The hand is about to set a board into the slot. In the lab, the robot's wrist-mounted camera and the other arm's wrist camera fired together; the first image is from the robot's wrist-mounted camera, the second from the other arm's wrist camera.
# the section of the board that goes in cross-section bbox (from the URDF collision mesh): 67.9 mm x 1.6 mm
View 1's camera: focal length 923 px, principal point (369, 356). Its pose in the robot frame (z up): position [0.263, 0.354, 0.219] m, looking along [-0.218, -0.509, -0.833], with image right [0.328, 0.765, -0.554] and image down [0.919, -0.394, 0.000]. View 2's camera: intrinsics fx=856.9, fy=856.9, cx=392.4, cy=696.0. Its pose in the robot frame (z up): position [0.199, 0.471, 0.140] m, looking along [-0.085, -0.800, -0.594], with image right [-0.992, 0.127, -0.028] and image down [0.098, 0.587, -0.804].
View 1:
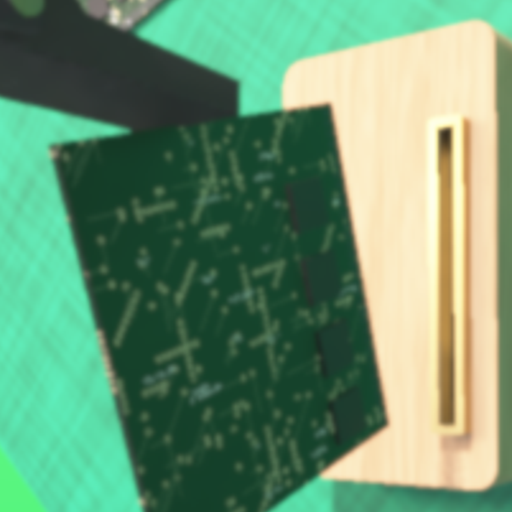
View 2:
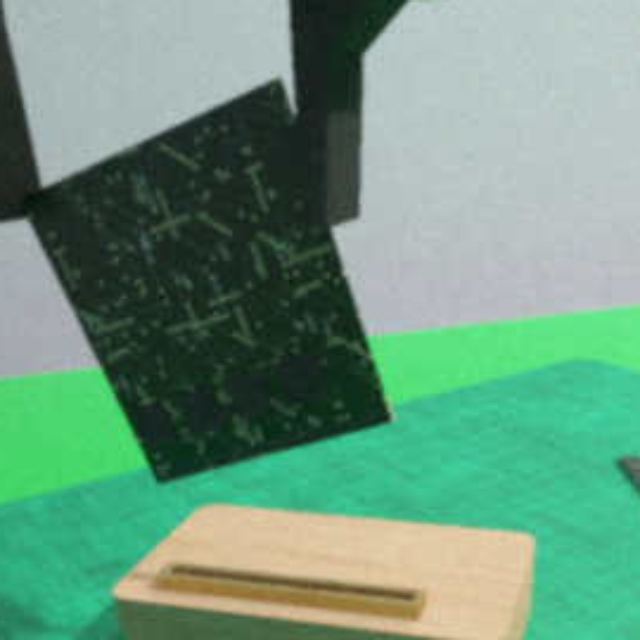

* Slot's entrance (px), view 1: (445, 275)
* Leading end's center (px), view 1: (359, 270)
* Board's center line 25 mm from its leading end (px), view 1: (287, 302)
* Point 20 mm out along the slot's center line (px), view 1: (401, 268)
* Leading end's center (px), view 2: (269, 455)
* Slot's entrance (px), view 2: (287, 582)
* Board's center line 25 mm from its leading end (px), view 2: (227, 353)
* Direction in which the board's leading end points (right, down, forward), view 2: [0.32, 0.81, 0.50]
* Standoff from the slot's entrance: 34.9 mm
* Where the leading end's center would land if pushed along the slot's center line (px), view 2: (283, 580)
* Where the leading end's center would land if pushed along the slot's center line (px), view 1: (442, 282)
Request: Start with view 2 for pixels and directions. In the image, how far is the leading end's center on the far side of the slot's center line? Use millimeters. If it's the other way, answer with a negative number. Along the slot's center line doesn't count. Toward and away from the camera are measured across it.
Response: 1.4
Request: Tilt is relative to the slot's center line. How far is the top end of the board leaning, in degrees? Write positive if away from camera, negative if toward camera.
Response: +7°
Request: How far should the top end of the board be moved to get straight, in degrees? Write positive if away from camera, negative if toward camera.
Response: -7°
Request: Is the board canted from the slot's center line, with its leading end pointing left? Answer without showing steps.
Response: No
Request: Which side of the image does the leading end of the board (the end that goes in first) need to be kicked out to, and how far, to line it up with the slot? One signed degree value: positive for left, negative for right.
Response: 16°
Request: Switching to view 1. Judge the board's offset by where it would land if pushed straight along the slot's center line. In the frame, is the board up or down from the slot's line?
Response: It's down from the line in the frame.
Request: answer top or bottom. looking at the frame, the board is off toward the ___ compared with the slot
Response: bottom
